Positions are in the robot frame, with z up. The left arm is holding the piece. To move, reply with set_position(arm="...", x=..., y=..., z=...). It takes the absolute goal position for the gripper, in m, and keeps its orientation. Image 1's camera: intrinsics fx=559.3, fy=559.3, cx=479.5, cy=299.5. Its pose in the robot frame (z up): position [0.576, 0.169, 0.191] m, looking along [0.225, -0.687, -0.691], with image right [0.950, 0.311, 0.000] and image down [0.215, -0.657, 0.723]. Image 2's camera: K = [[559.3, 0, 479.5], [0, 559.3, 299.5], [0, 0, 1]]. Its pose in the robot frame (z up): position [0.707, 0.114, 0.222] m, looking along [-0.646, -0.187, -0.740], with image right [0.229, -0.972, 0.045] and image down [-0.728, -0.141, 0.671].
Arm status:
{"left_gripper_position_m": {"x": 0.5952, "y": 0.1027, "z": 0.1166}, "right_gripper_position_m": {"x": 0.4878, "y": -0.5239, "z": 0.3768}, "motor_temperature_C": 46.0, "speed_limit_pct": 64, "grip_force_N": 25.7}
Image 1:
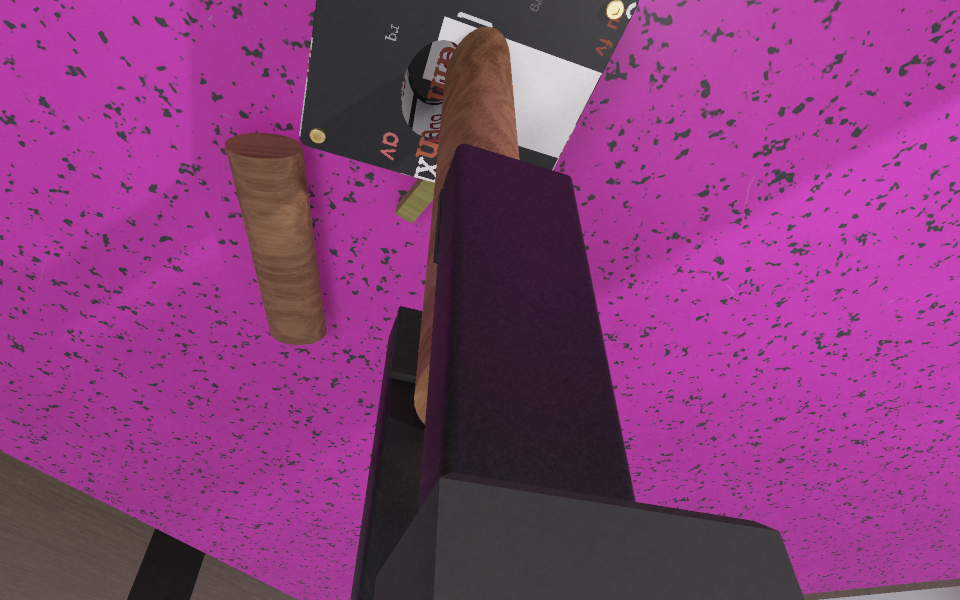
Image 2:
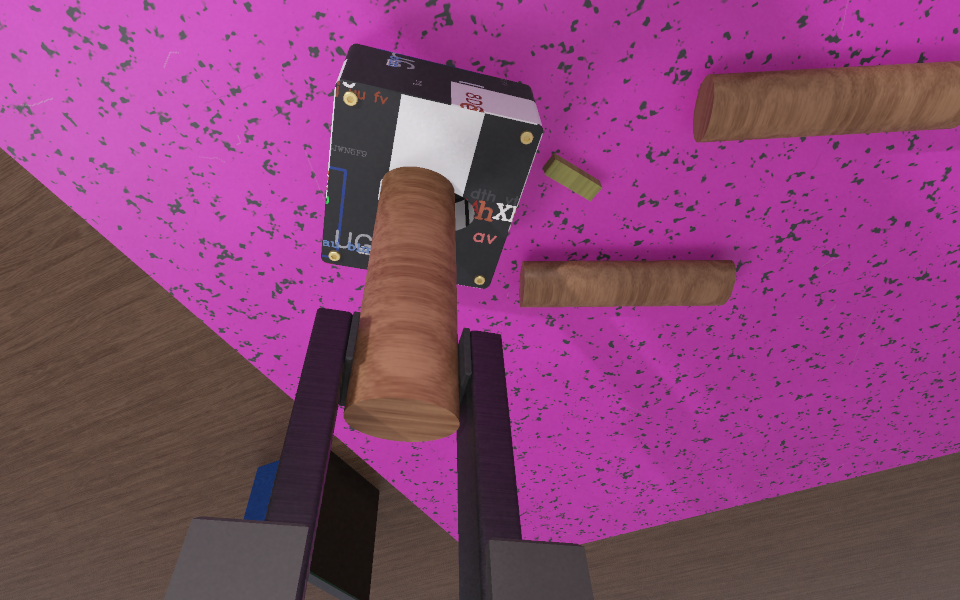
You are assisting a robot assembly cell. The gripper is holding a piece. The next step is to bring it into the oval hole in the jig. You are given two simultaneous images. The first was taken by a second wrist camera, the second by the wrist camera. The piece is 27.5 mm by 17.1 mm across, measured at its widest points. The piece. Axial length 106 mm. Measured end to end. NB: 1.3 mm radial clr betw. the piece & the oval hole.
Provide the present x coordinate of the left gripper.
0.5952

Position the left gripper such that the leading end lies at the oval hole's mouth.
set_position(arm="left", x=0.5857, y=0.0941, z=0.1153)
